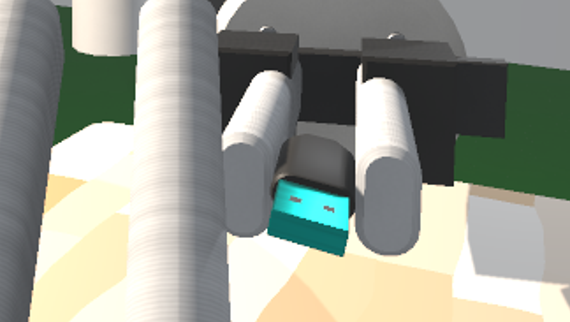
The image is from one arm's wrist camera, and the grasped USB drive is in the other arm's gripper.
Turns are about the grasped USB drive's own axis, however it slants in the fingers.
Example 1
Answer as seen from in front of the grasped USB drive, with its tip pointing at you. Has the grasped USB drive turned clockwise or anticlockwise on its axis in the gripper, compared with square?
clockwise
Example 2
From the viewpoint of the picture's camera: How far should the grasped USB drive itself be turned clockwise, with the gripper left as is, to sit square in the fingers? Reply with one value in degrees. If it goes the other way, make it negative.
-10
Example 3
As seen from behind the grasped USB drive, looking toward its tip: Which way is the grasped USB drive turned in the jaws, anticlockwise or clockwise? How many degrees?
anticlockwise, 10 degrees
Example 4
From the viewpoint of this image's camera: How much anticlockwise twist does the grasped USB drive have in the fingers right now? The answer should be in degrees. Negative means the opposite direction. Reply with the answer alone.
-10
